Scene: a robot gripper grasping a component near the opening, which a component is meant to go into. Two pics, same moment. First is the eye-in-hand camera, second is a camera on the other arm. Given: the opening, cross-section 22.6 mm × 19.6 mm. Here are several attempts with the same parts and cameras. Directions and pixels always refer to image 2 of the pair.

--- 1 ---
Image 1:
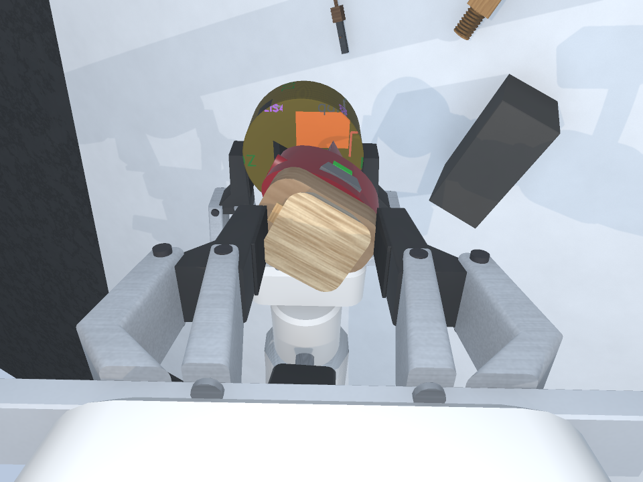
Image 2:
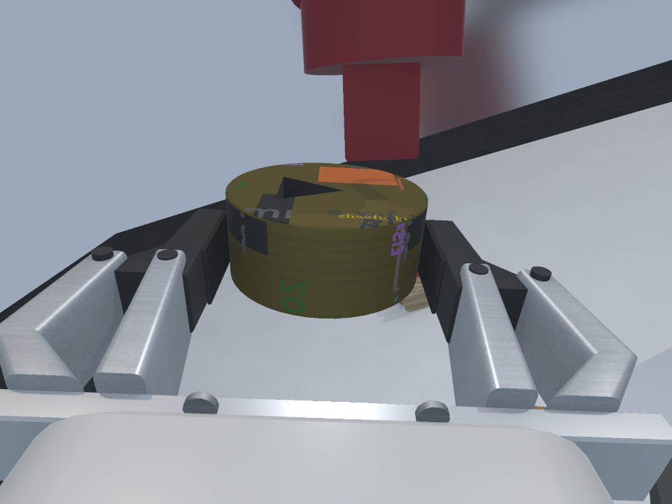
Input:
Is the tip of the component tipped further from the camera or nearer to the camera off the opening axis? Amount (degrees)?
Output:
nearer, 10°
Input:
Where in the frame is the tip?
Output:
(379, 158)
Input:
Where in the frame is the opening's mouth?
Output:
(301, 188)
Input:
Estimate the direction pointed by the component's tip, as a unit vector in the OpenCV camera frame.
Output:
[0.04, 0.96, 0.27]
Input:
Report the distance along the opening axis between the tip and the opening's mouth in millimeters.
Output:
9.5 mm

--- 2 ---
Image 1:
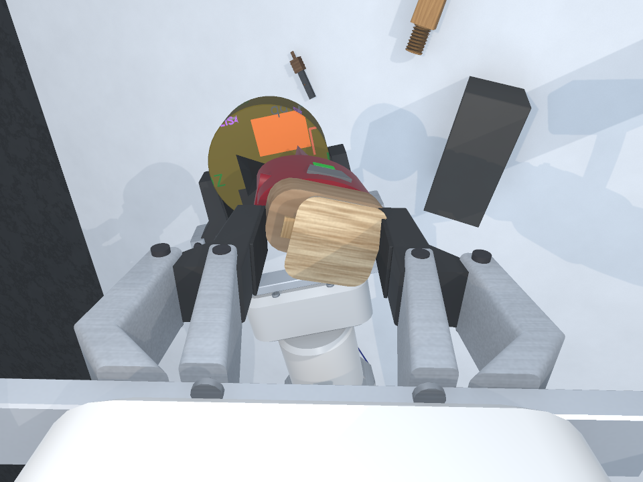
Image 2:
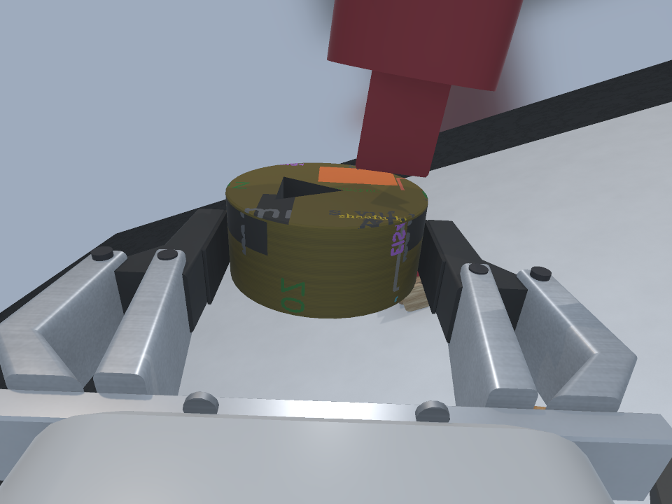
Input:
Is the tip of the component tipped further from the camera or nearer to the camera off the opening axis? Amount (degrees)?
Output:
0°
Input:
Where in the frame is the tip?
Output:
(387, 167)
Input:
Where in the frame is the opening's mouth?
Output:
(301, 188)
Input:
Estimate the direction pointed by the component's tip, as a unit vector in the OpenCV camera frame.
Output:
[-0.15, 0.89, 0.44]
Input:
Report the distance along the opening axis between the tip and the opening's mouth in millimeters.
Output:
7.9 mm
